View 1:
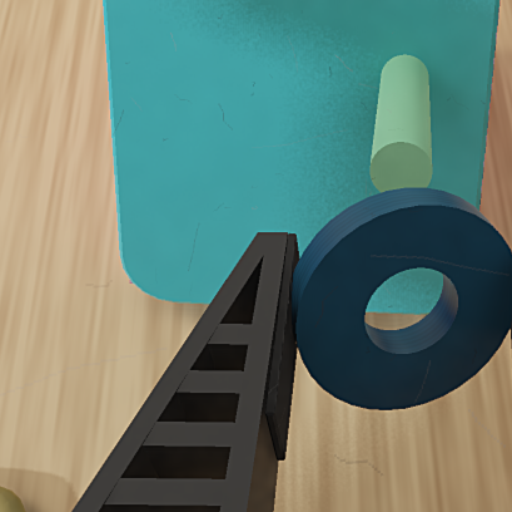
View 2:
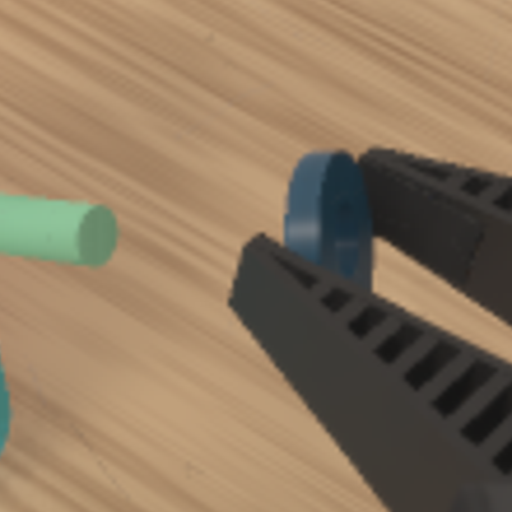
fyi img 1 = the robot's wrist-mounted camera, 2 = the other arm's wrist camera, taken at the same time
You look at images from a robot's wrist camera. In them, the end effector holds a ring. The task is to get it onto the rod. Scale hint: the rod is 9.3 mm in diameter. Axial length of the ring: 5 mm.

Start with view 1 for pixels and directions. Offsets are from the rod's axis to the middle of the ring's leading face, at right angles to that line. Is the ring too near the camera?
Yes

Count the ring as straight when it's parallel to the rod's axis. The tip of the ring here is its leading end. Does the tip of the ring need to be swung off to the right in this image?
Yes.
